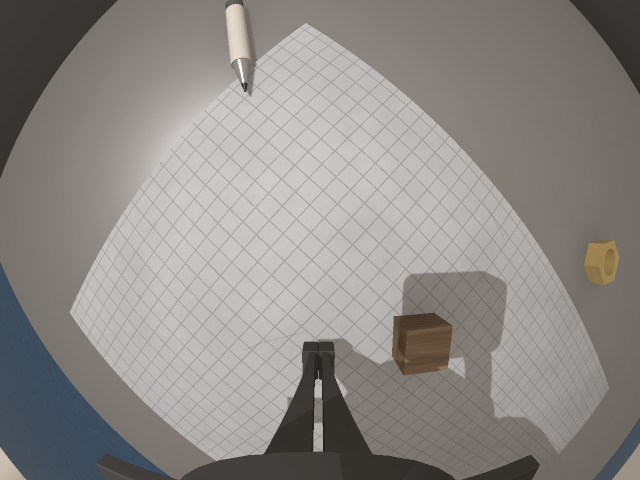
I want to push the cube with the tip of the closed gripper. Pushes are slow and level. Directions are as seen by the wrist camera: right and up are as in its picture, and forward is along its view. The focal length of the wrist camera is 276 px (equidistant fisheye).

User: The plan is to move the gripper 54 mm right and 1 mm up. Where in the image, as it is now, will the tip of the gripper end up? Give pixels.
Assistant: (409, 349)

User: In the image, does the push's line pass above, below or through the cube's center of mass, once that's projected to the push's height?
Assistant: Through it

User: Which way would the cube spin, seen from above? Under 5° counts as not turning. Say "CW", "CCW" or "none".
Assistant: none
